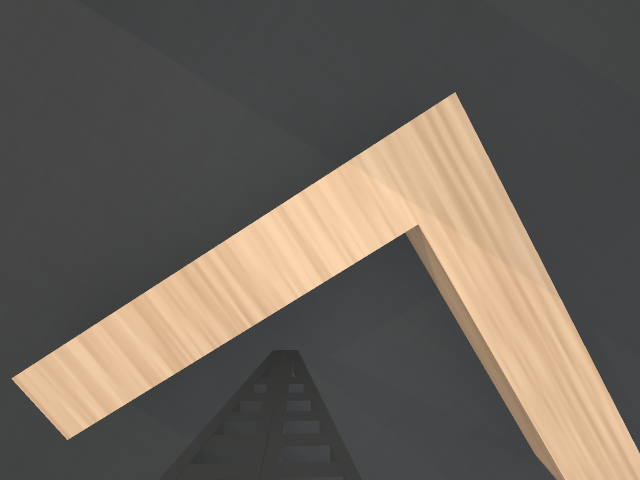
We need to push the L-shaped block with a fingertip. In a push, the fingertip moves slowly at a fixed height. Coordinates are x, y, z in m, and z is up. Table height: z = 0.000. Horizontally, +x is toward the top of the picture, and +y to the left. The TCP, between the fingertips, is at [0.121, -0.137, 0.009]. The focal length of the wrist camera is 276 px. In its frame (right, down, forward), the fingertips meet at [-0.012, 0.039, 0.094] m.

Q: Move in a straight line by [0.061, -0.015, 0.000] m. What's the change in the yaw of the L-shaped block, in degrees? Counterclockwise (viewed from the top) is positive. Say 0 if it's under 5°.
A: -24

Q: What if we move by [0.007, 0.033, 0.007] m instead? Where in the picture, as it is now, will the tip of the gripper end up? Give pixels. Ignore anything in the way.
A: [175, 347]
